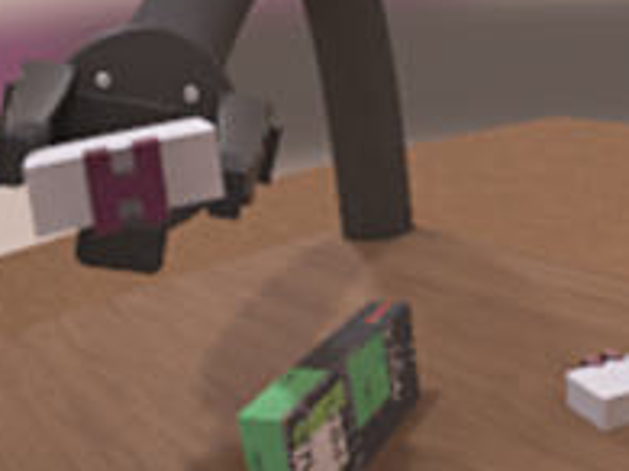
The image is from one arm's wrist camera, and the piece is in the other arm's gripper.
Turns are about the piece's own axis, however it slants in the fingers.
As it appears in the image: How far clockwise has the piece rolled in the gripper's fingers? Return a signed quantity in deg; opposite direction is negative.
-19
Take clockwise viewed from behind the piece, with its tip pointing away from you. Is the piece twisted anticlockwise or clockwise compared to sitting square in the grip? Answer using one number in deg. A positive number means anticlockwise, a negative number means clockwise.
-19
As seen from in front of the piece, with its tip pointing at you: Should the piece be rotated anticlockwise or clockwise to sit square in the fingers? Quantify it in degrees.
19 deg clockwise
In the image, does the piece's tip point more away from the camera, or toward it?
toward
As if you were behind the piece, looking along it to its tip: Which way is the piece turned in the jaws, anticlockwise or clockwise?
clockwise
